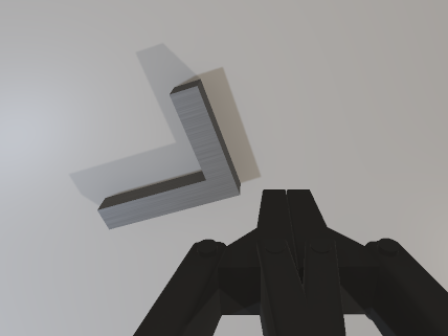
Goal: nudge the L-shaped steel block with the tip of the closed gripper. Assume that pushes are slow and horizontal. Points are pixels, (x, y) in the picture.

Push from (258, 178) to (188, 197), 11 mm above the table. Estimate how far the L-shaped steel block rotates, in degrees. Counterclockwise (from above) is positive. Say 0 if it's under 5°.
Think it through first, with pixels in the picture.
In the picture, it goes mostly left.
The center of mass is at (182, 172).
The push's line passes below the center of mass.
Pushing left, below the center of mass, turns it clockwise.
Answer: -31
